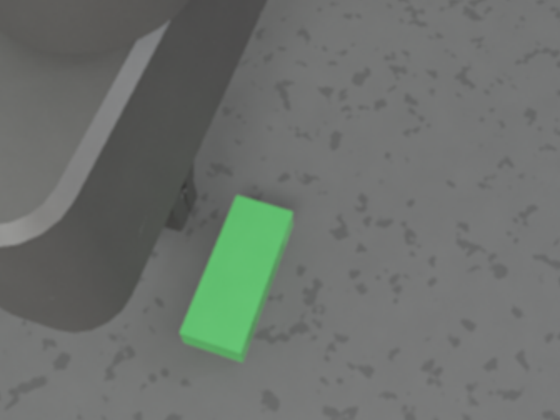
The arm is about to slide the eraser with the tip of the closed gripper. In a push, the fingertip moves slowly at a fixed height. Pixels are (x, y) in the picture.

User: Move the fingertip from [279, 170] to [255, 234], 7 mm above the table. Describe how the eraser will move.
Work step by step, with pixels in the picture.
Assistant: In the picture, it goes mostly down.
The center of mass is at [239, 275].
The push's line passes through the center of mass.
Pushing down, through the center of mass, slides it with almost no turn.
Answer: It slides along with almost no turn.
